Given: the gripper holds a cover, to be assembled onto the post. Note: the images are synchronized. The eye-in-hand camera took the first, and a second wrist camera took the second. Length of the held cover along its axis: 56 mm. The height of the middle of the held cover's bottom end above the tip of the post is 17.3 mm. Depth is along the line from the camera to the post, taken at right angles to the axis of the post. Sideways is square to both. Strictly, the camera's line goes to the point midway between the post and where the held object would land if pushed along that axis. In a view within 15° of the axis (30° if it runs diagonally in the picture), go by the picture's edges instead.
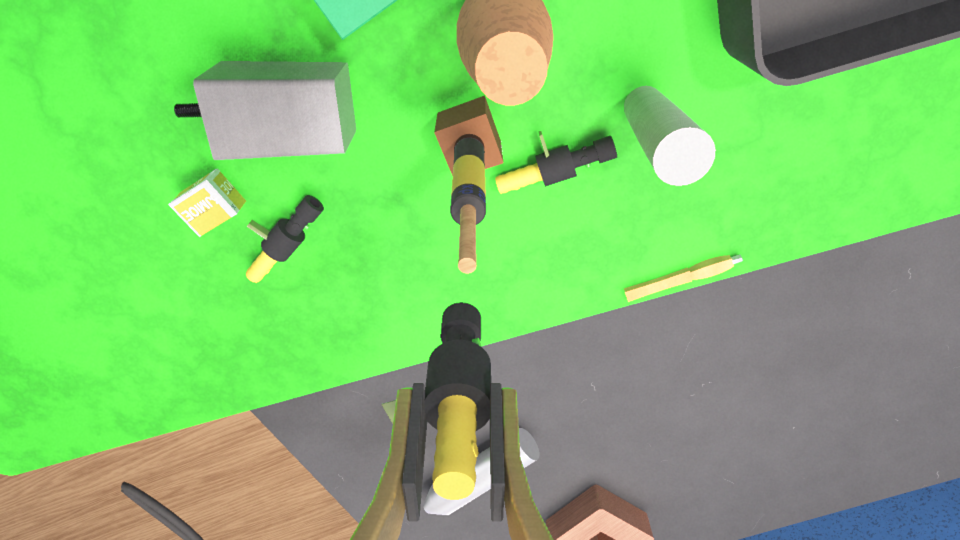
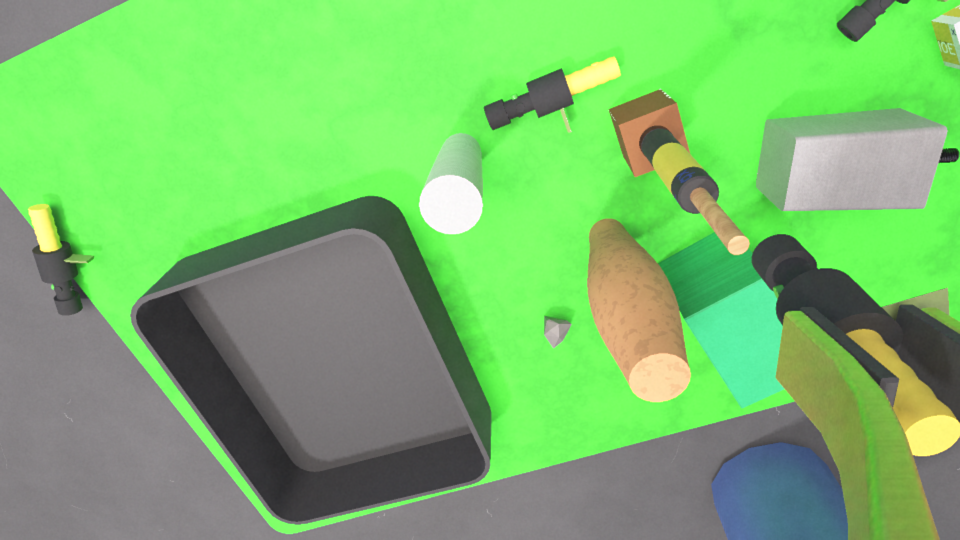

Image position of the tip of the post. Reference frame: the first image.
[467, 265]

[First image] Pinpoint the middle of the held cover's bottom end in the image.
[461, 318]

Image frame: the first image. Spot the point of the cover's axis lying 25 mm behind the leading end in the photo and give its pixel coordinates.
[458, 379]

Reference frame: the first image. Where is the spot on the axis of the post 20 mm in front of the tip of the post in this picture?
[466, 306]

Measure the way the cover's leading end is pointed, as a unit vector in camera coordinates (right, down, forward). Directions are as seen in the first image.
[0.00, -0.51, 0.86]

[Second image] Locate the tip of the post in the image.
[738, 245]

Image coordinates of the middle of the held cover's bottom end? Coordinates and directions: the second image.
[775, 254]

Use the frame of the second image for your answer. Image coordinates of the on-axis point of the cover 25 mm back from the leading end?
[829, 317]

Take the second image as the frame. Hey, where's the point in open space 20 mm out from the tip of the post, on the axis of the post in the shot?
[769, 283]

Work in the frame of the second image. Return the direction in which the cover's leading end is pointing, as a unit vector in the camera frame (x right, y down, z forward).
[0.02, -0.49, 0.87]

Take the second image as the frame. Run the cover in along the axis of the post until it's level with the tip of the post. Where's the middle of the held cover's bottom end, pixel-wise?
[747, 223]

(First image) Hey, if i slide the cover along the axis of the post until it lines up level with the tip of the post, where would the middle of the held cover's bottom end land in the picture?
[462, 282]

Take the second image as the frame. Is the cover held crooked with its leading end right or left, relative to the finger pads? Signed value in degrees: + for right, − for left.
0

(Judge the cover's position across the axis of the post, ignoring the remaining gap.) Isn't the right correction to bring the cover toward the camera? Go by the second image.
No

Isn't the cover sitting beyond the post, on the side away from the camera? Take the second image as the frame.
No

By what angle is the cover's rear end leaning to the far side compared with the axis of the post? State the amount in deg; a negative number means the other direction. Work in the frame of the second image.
1

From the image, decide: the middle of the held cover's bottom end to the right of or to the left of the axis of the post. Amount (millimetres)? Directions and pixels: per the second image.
4.9 mm right
